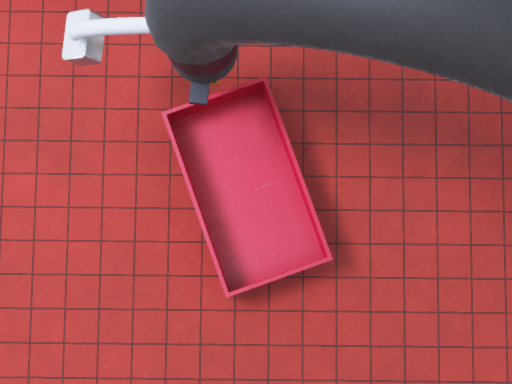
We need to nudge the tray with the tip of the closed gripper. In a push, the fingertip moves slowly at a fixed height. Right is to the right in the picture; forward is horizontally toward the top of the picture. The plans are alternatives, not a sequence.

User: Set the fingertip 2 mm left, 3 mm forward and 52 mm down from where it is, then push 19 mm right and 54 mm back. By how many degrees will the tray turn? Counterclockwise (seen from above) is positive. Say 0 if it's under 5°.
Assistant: 0

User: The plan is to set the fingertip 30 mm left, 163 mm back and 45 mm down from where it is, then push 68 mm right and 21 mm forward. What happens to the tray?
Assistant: It slides, and turns counterclockwise by about 20° (seen from above).

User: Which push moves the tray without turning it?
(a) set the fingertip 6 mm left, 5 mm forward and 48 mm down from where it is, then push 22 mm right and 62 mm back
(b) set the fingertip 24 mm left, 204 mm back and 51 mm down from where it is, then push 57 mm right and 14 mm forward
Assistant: (a)

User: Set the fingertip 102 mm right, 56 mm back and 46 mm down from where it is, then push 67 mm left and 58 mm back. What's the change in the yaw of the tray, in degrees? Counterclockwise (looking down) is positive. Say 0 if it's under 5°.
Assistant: 0

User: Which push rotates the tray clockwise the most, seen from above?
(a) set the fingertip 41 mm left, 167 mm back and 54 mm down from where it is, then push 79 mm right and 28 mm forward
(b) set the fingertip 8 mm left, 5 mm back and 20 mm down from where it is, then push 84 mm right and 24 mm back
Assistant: (b)

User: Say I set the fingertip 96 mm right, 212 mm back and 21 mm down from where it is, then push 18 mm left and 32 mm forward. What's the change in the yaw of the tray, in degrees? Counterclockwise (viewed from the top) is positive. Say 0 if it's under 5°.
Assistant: 0
